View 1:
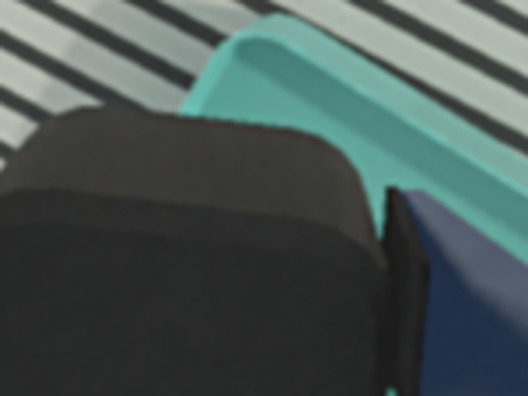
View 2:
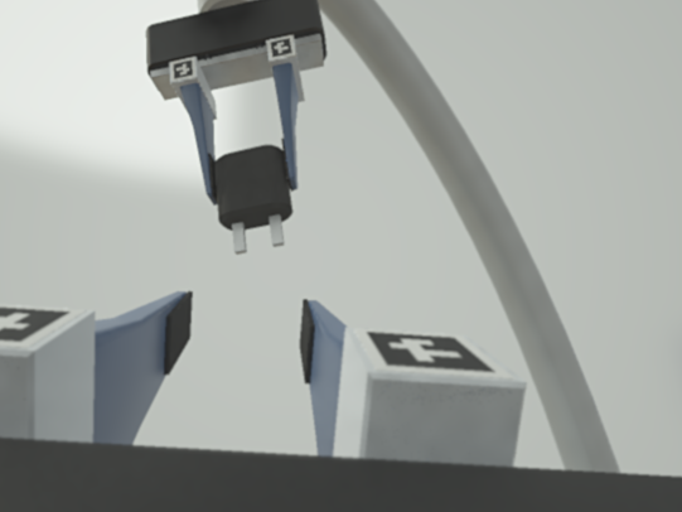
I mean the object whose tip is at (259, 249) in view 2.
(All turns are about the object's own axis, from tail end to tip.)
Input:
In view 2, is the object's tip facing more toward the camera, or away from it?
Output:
Toward
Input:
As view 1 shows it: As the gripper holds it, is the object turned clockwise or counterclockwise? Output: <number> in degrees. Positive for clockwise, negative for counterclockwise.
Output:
3
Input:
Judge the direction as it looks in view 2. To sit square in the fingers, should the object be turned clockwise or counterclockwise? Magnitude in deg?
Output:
Clockwise, 3°
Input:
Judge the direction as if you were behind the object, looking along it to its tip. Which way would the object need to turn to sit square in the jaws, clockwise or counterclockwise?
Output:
Counterclockwise
